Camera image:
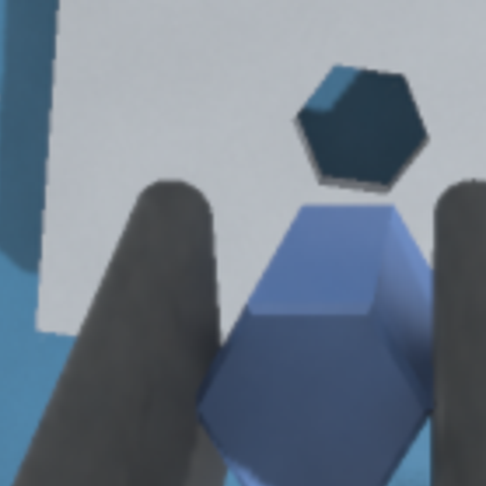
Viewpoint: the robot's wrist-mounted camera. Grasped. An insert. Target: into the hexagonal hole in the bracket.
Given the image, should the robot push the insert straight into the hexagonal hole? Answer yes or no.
No. Twist the insert 8.4° clockwise, as seen from its tail end. Shift the insert 0.005 m toward the top of the picture. Then push it straight in.

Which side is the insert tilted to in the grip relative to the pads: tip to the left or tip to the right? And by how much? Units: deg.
1.7° right

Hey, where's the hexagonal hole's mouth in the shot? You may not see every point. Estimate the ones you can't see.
(361, 130)

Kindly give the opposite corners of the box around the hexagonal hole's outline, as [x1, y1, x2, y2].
[295, 65, 427, 193]

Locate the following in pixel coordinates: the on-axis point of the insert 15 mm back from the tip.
(332, 335)

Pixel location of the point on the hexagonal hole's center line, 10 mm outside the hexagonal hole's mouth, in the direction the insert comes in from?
(358, 147)

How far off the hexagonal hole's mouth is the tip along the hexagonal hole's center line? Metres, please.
Unclear when looking along the axis: roughly 0.033 to 0.048 m. A look from the side would help.

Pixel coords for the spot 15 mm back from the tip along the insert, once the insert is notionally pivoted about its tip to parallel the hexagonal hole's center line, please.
(340, 341)

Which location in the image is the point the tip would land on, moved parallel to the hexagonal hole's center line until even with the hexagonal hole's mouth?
(362, 183)
